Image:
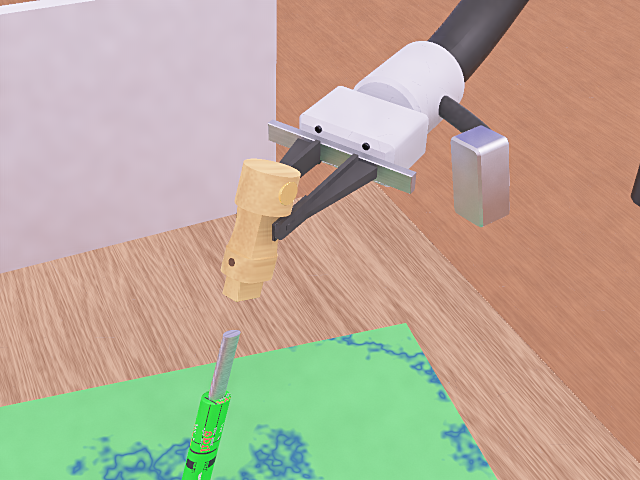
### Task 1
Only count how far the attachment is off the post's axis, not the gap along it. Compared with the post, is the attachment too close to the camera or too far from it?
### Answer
Too far
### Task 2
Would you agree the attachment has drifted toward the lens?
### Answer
No
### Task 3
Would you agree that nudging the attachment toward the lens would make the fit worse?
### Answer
No
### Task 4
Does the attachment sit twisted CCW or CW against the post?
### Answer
It sits twisted 10° CW.
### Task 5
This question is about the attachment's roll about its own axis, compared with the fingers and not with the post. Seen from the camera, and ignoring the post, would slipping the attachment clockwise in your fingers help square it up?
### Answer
No
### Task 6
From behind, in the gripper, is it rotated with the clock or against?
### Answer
with
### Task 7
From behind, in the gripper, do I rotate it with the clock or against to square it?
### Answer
against
